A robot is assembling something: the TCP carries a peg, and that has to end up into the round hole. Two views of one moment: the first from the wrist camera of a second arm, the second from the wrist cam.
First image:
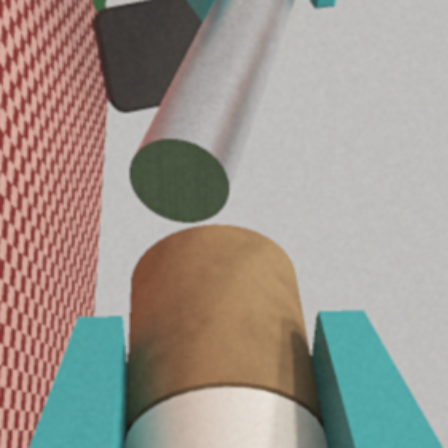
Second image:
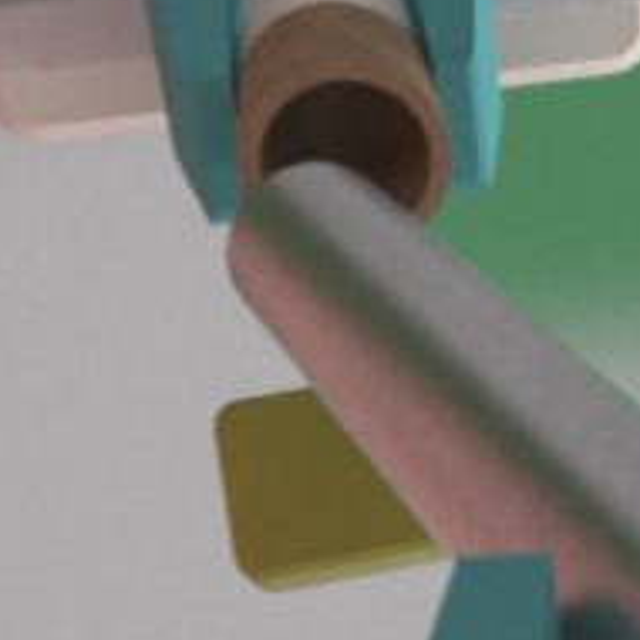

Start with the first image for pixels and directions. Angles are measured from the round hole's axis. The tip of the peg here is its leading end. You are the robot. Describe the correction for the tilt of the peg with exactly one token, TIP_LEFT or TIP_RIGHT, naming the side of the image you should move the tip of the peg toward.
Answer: TIP_RIGHT

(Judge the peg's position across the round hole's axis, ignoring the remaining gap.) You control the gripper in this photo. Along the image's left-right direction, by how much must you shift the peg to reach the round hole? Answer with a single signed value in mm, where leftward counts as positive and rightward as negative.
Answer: -4.5 mm

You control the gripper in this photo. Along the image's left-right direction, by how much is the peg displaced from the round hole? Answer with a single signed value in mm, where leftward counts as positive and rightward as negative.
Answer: +4.5 mm

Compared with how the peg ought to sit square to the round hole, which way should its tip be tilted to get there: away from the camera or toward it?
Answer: Away from the camera
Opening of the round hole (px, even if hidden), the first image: [213, 286]
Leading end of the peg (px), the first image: [178, 182]
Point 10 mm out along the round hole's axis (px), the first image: [209, 239]
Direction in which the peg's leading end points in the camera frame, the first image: [-0.27, 0.60, -0.75]
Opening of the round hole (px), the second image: [346, 162]
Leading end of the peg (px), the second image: [313, 248]
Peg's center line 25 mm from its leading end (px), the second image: [398, 334]
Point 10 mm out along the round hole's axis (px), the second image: [351, 193]
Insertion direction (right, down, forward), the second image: [-0.20, -0.43, 0.88]
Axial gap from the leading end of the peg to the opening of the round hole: 24.3 mm
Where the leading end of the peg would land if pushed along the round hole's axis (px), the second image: [305, 167]
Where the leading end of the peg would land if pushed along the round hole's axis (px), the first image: [181, 287]

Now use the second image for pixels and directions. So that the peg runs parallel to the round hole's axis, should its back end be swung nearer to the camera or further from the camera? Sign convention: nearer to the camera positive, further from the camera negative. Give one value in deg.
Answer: -2

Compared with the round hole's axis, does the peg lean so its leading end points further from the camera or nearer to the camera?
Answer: Further
